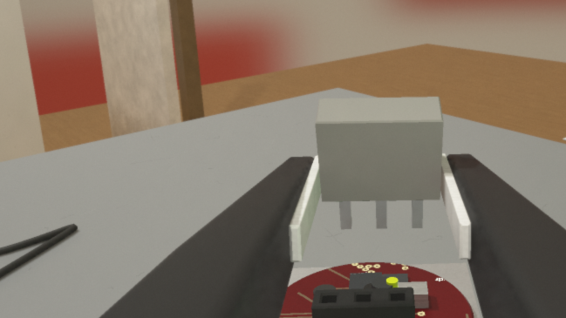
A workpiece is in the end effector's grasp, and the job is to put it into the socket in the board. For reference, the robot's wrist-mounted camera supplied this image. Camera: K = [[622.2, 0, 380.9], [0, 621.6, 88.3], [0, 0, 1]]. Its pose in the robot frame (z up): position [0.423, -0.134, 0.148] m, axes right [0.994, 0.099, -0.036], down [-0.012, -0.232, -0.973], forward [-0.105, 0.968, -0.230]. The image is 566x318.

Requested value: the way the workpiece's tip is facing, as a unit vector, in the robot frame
[-0.05, 0.31, -0.95]
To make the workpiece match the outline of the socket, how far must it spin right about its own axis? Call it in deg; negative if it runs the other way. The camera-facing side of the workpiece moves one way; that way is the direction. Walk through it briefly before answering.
Across its tip, its midline runs from [341, 225] to [422, 224]
Matched to the socket, that would run from [341, 225] to [422, 224]
So it's rolled about 0°
So: 0
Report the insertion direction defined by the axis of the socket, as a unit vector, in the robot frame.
[0.00, 0.00, -1.00]
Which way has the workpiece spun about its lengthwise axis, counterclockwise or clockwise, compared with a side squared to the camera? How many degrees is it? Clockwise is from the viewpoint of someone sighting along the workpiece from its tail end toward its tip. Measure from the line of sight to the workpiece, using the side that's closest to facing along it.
1° clockwise
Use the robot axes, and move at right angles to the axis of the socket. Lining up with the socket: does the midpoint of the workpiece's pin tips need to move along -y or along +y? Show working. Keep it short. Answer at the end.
Move right ≈ -4.9 mm, along [0.99, 0.13, 0.00]
Move to the far side ≈ -0.2 mm, along [-0.13, 0.99, 0.00]
y: -4.9 × 0.13 + -0.2 × 0.99 = -0.8 mm
So: -y
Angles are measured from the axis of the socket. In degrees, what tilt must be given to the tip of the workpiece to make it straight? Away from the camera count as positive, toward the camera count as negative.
-18°
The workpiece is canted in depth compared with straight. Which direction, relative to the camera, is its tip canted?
Away from the camera
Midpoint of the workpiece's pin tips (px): [381, 224]
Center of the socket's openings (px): [363, 296]
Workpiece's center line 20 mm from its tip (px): [380, 154]
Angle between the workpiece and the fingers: 68°
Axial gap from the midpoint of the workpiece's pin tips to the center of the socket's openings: 17.8 mm
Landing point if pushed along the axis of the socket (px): [384, 294]
